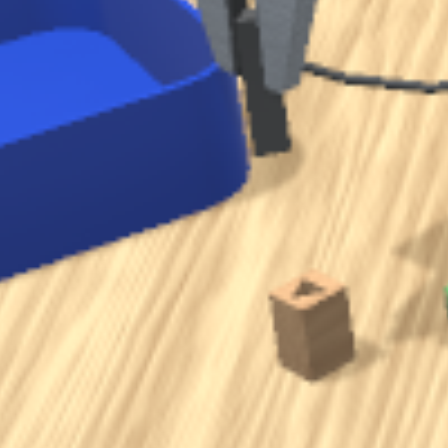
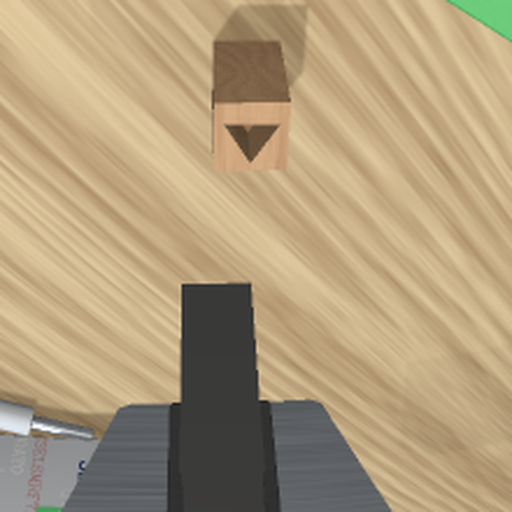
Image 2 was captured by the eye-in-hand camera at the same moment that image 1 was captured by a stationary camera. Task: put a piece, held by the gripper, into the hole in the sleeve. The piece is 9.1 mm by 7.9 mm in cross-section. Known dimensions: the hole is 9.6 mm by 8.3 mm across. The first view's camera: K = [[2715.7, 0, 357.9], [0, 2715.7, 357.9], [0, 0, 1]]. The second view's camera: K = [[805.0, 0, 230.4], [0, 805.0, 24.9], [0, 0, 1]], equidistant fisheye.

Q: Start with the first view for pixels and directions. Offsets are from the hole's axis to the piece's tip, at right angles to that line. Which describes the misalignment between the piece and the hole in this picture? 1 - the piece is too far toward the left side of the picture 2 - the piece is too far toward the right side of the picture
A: 1

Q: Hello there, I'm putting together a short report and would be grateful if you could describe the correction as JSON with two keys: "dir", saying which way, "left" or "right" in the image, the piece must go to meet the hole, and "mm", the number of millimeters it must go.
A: {"dir": "right", "mm": 4}

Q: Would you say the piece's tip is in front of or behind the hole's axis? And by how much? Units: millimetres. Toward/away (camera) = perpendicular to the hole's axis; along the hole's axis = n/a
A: behind, 5 mm

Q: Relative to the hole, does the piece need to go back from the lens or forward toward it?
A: Forward toward the lens, 5 mm.
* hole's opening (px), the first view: (307, 289)
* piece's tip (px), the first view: (271, 150)
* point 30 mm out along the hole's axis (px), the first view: (292, 181)
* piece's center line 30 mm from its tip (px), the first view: (254, 36)
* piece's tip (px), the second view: (216, 294)
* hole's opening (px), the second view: (251, 137)
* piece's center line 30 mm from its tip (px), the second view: (222, 489)
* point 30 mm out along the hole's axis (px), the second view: (263, 262)
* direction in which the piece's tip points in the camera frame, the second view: [-0.03, -0.47, 0.88]
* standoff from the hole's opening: 36 mm
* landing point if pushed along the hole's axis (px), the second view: (212, 138)
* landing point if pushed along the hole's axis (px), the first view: (290, 280)
